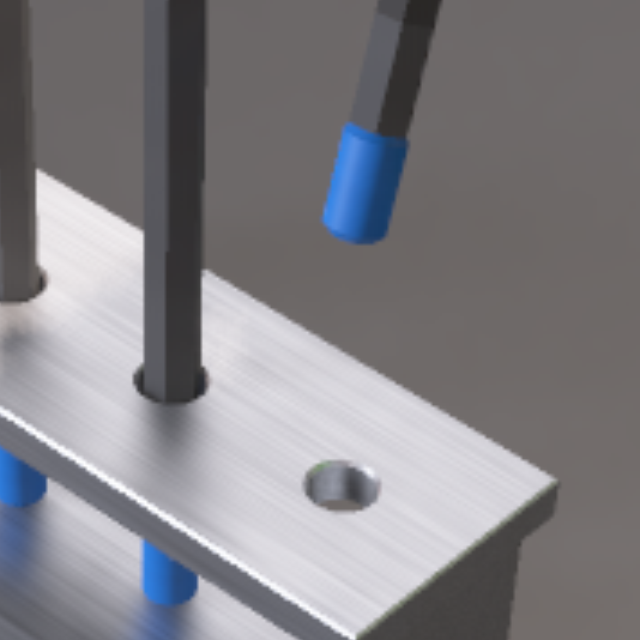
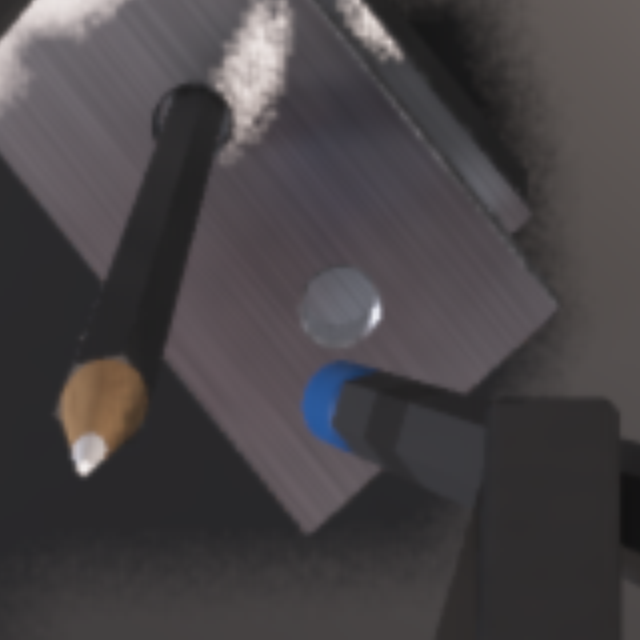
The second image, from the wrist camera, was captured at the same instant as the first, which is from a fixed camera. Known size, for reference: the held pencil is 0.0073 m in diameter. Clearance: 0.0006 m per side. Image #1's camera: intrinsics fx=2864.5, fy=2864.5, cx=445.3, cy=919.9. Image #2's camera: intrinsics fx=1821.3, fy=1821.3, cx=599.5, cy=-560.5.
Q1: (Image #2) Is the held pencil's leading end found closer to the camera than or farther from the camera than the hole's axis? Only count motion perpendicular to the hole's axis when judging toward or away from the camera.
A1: closer
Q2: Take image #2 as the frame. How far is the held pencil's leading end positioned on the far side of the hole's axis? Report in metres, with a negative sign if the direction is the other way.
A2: -0.0030
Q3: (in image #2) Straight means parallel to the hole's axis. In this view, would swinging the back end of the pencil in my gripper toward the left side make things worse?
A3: No
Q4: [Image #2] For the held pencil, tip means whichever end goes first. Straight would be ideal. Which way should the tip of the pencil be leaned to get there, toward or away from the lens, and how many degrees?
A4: Toward the lens, 16.4°
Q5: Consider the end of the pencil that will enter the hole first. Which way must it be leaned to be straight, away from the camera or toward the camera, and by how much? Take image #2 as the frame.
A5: Toward the camera, 16.4°
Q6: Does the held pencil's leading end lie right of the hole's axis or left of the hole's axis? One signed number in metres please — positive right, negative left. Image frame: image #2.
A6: -0.0001
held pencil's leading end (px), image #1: (352, 235)
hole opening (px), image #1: (342, 485)
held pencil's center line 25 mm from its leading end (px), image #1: (406, 13)
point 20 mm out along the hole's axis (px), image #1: (351, 353)
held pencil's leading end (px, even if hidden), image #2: (336, 400)
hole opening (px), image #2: (339, 306)
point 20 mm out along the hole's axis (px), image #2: (338, 374)
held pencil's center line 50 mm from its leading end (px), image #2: (492, 457)
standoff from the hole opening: 0.0342 m
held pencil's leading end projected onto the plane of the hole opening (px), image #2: (338, 279)
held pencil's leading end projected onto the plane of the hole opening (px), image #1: (336, 469)
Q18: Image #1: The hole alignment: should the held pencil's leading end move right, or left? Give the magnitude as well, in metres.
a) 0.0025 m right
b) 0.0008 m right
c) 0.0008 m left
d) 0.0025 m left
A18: b
